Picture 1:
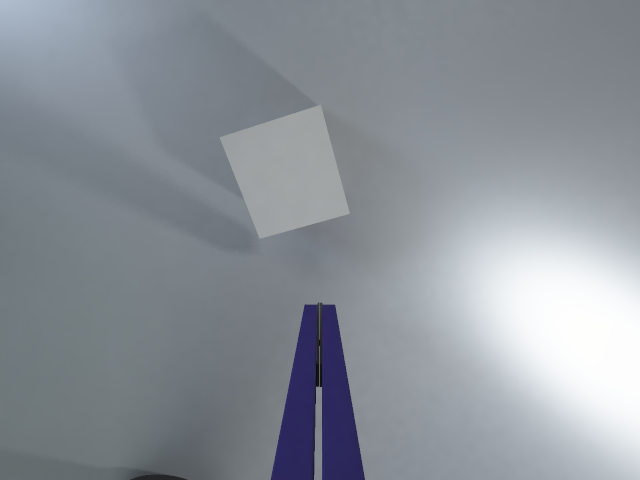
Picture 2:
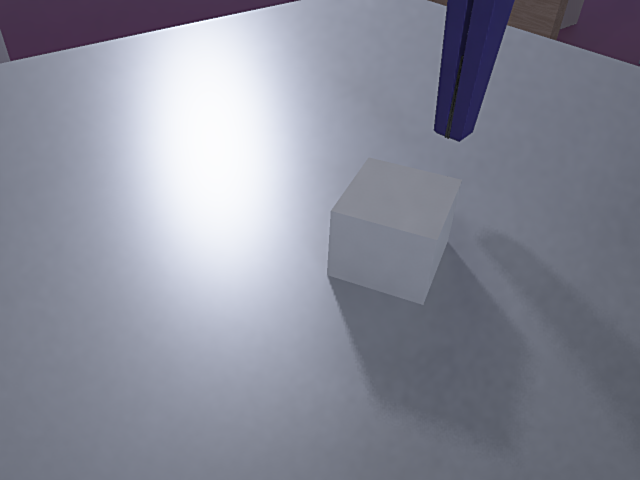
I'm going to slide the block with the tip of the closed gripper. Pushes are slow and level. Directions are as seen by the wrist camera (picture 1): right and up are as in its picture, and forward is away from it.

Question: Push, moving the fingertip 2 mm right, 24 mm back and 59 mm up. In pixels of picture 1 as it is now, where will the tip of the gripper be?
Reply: (324, 186)

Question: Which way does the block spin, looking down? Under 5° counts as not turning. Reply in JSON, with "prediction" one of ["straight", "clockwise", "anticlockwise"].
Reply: {"prediction": "anticlockwise"}

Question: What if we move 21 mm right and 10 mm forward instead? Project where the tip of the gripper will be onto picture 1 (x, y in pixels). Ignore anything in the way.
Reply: (358, 308)

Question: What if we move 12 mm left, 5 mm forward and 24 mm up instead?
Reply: (297, 264)

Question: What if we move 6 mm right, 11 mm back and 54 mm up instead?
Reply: (333, 203)

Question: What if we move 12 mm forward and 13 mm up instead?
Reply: (319, 282)
